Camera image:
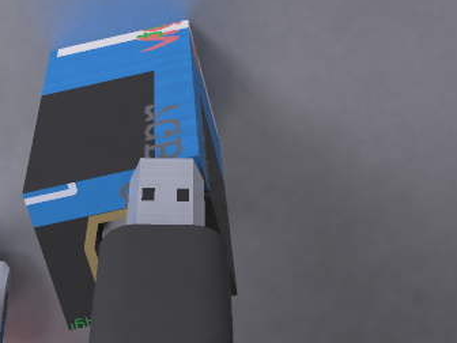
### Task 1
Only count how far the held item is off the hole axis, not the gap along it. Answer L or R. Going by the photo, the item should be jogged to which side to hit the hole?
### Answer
L
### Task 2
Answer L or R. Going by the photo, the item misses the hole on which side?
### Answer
R
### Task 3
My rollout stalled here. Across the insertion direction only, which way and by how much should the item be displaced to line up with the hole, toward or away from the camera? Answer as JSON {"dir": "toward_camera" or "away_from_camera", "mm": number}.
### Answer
{"dir": "away_from_camera", "mm": 9}
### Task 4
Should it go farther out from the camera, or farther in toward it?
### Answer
Farther out from the camera, 9 mm.
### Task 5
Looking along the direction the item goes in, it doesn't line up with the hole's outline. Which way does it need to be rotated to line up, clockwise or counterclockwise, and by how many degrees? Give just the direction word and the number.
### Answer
counterclockwise 13
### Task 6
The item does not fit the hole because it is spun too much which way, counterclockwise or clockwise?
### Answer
clockwise
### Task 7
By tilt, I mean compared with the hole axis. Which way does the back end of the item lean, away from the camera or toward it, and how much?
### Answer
Away from the camera, 3 degrees.
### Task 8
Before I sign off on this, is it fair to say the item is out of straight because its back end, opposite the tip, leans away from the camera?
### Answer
Yes
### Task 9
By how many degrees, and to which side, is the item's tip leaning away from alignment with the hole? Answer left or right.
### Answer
2 degrees, right
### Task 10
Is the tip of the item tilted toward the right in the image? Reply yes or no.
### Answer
yes
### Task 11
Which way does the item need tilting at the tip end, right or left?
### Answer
Left
